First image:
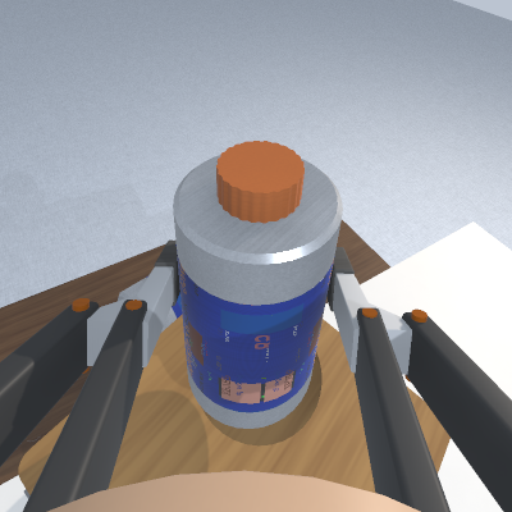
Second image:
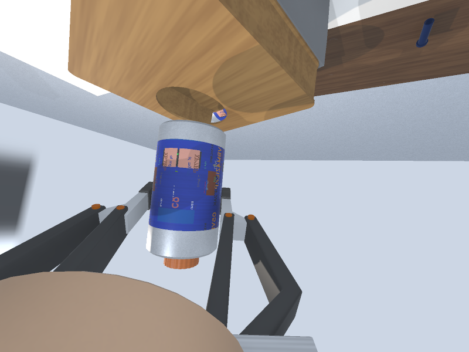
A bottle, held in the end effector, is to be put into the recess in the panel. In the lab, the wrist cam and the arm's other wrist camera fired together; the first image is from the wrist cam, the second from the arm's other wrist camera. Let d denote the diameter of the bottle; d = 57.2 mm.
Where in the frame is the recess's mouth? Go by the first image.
(259, 368)
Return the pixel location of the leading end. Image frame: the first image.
(250, 360)
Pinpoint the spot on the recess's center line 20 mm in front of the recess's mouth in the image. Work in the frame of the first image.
(264, 349)
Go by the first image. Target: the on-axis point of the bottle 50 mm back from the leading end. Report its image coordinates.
(254, 290)
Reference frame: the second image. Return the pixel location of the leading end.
(194, 131)
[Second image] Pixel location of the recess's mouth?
(192, 108)
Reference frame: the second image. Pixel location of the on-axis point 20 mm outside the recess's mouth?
(188, 128)
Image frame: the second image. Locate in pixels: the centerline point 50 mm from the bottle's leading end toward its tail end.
(188, 187)
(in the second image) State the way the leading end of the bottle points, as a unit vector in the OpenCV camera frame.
[0.08, -0.99, 0.07]
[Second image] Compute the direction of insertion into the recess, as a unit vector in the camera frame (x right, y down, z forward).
[0.17, -0.97, 0.15]
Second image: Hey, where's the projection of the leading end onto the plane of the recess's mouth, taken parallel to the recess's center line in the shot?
(199, 106)
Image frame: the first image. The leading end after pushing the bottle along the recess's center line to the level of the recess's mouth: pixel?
(244, 384)
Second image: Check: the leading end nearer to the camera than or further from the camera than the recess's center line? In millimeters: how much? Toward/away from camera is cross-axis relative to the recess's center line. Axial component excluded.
nearer, 9.1 mm
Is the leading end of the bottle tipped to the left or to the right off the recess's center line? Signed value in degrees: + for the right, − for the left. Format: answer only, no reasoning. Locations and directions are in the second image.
-6
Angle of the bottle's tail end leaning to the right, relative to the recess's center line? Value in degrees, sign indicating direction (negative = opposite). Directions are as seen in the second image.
6
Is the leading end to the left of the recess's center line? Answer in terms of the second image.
no
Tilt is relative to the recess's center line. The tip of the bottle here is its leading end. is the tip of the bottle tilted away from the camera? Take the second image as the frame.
no
